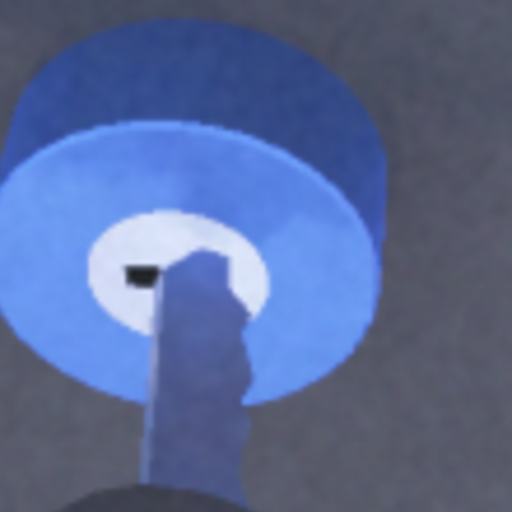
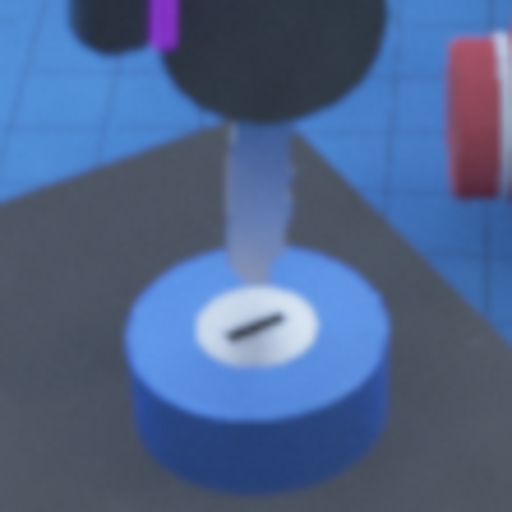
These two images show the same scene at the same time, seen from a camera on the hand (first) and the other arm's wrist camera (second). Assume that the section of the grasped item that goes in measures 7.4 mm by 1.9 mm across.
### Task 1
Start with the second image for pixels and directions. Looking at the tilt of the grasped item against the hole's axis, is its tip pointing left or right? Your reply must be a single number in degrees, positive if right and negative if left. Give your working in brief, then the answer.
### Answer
Tip at (258, 281)
30 mm back along its center line: (269, 48)
If it were straight, that would be at (246, 49)
The difference has a component of 22.5 px right
At about 9.72 px/mm, that's 22.5 / 9.72 = 2.3 mm
Its back end leans asin(2.3 / 30) = 4° that way, so its tip points left
Final answer: -4

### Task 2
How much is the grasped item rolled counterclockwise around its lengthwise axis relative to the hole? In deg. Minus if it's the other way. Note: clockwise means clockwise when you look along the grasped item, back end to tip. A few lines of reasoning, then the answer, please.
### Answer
Across its tip, its midline runs from (248, 282) to (268, 281)
Matched to the hole, that would run from (249, 284) to (266, 278)
So it's rolled about 23° clockwise
Final answer: -23

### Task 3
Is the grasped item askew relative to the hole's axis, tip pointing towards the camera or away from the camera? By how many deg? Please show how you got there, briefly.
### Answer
If it were straight, the grasped item would be seen about 51° from end-on
It's seen about 52° from end-on
Its back end leans 52 - 51 = 1° away from the camera, so its tip points towards the camera
Final answer: towards, 1 degree

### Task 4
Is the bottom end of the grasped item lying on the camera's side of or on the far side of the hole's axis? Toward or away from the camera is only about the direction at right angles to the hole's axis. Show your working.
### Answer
The second image: tip at (258, 281), hole at (256, 327)
The first image: tip at (210, 259), hole at (177, 278)
Let g be the gap along the axis, d the offset away from the second image's camera, and s the offset to the right in the second image
s ≈ 0.5 mm
In the second image it looks 5.1 mm out along the axis: 0.77 g + 0.64 d = 5.1
In the first image it looks -1.7 mm out along the axis: 0.71 g - 0.67 d + 0.22 s = -1.7
Solving: g = 2.3 mm, d = 5.2 mm
Final answer: far side

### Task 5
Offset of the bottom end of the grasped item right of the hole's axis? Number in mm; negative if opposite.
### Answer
0.5

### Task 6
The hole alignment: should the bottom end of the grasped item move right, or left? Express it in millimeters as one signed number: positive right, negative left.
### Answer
-0.5
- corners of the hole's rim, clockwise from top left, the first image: (124, 263), (230, 270), (230, 292), (125, 286)
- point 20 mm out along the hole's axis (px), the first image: (141, 488)
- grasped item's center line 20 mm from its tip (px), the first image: (198, 483)
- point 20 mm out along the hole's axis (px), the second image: (248, 179)
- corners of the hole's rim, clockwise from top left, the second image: (221, 333), (281, 309), (291, 320), (230, 344)
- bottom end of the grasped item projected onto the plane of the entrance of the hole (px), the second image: (259, 297)
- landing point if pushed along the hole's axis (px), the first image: (213, 237)

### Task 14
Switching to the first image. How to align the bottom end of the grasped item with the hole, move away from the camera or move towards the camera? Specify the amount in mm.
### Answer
away, 4.7 mm

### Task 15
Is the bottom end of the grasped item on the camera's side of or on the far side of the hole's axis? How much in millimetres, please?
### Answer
camera's side, 4.7 mm
